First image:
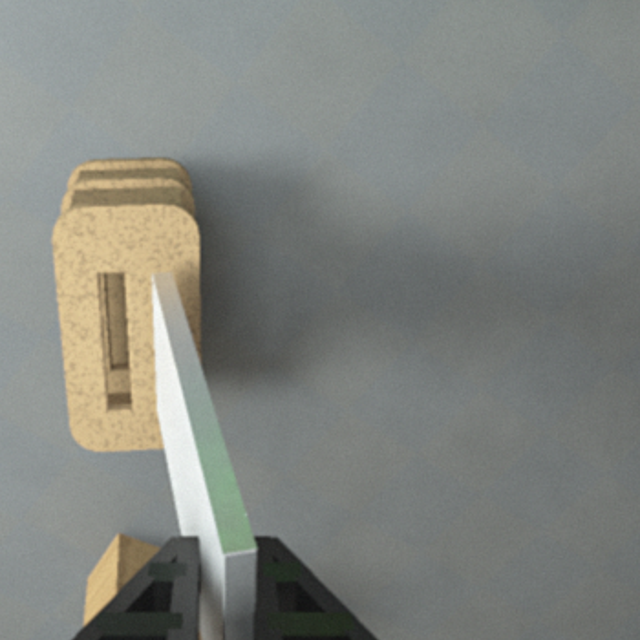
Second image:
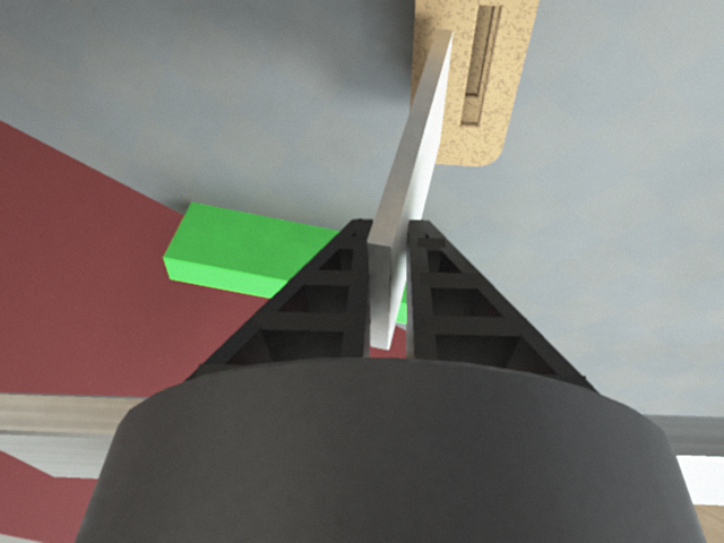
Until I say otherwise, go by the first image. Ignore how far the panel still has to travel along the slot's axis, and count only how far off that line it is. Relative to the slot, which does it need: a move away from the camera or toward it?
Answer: away
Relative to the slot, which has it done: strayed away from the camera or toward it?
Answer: toward
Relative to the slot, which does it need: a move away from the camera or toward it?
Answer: away
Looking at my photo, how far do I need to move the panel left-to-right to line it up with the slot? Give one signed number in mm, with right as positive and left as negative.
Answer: -10.6 mm
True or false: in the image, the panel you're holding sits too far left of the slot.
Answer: False
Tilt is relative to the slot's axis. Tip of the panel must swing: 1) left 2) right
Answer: 2
